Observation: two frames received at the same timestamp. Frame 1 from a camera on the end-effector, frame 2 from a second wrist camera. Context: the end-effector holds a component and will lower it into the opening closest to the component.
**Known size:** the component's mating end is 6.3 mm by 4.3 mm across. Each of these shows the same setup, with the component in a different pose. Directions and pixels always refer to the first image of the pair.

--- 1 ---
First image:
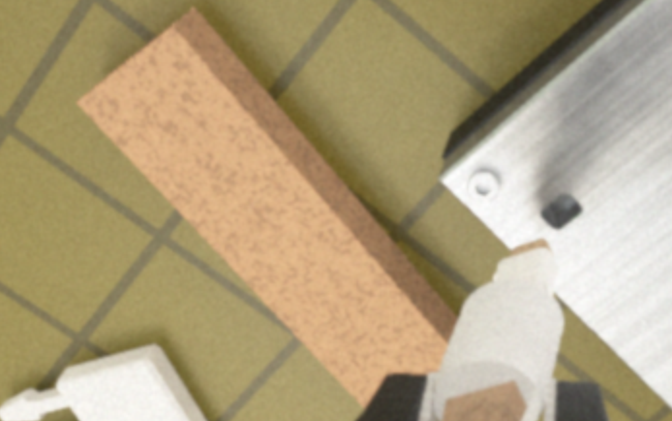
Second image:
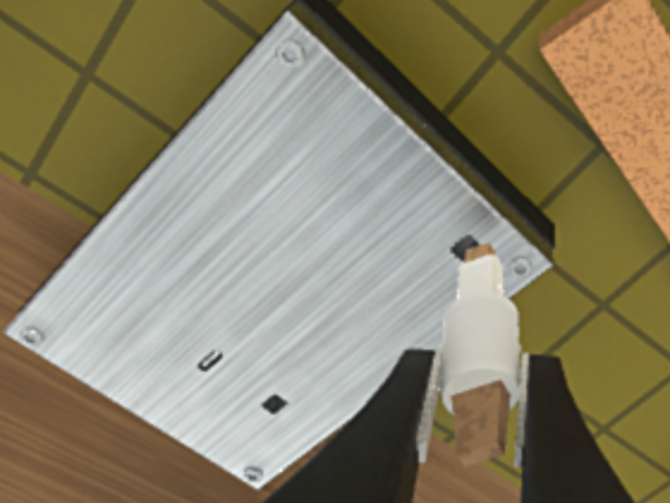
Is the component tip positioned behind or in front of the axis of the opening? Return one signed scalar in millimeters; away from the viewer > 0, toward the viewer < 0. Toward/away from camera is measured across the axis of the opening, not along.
4
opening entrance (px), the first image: (561, 212)
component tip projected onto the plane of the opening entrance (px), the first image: (536, 230)
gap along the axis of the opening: 8 mm

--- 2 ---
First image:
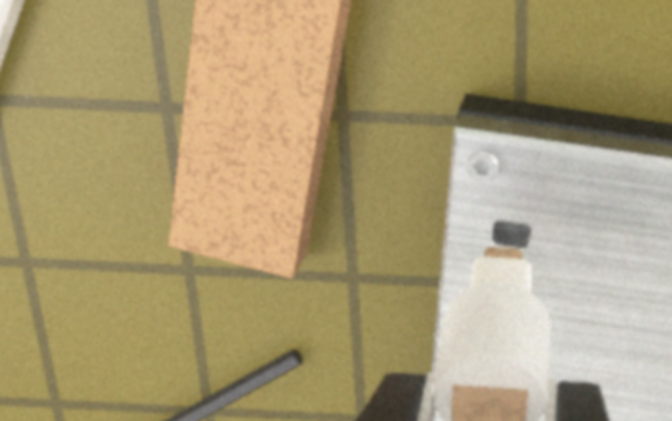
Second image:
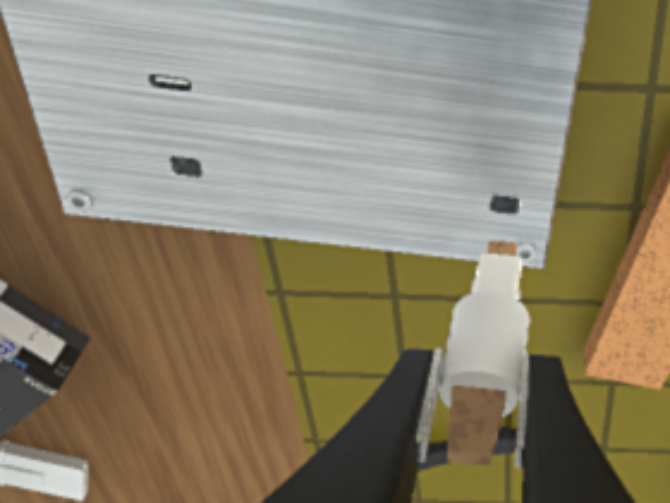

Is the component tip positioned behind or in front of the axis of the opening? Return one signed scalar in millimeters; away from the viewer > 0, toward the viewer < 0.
-2
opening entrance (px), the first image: (511, 235)
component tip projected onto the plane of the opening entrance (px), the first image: (510, 226)
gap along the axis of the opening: 14 mm
